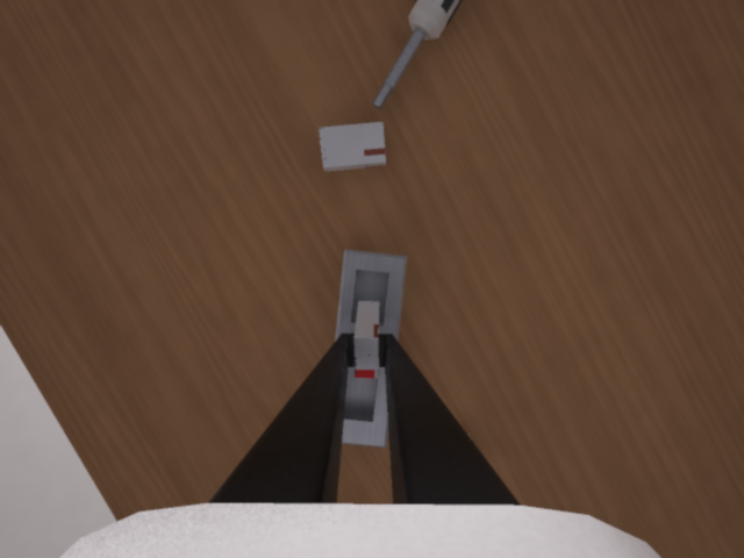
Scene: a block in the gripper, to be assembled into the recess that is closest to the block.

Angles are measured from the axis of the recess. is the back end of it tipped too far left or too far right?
left

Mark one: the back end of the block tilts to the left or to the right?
left

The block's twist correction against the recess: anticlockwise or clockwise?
The twist correction is clockwise.

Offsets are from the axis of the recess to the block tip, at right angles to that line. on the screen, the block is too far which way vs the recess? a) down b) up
a

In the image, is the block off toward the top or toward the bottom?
Bottom

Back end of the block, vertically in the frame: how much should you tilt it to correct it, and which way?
22°, up

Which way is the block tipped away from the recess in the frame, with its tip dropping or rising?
rising

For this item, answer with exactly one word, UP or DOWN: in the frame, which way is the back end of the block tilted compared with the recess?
DOWN
